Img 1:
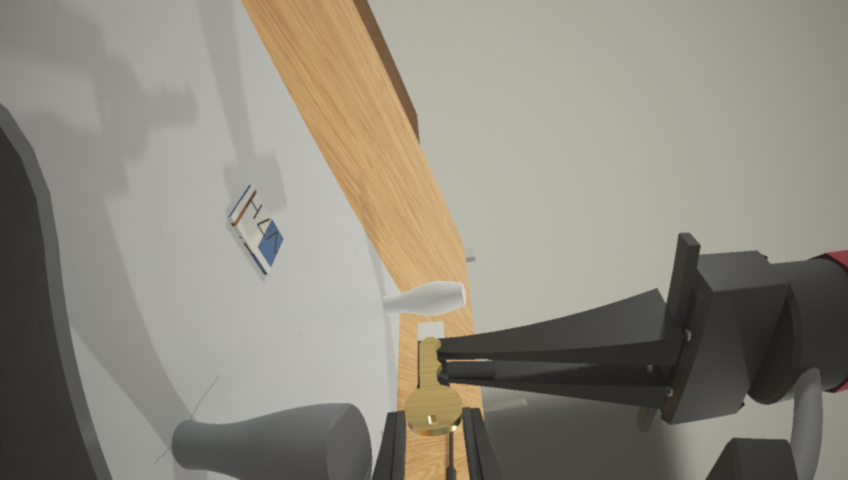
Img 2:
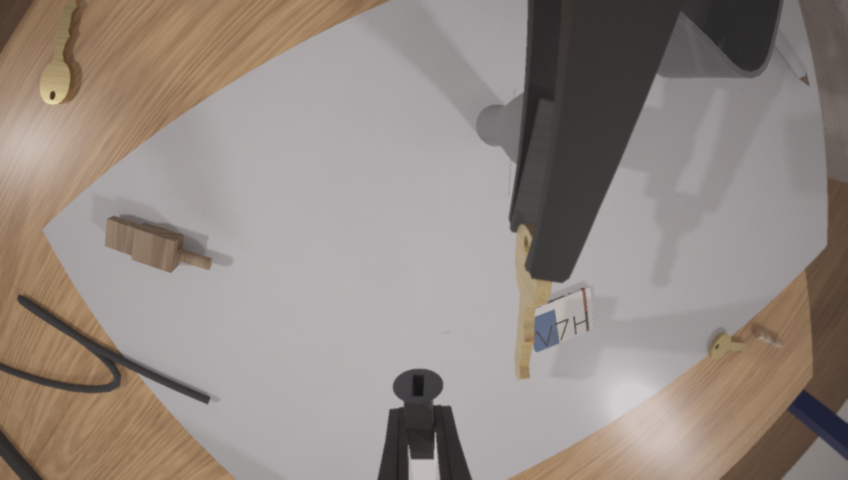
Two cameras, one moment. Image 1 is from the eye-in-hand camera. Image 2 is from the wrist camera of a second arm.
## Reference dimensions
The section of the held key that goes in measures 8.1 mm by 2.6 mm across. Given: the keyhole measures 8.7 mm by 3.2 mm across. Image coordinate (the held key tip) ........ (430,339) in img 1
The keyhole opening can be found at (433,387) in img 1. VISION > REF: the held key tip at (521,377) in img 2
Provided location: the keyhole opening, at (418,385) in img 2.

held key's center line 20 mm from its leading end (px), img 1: (432,376)
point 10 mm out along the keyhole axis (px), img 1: (434,404)
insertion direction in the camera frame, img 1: [-0.02, -0.45, 0.89]
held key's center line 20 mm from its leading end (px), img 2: (527,318)
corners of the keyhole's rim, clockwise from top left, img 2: (413,374), (424,374), (423,396), (411,396)
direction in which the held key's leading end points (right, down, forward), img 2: [0.05, 0.91, 0.42]
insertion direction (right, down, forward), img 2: [0.05, 0.91, 0.42]
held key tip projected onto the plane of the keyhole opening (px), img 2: (520,381)
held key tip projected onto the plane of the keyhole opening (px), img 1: (430,336)
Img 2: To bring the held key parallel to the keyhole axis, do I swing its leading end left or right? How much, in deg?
0.0 degrees
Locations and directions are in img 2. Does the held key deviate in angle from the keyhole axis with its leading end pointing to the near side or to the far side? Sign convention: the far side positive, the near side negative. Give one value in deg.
0.0
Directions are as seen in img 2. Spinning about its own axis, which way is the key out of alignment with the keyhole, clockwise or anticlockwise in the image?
It's out anticlockwise.
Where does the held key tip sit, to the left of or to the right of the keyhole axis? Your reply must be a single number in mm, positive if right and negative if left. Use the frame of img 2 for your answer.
28.2
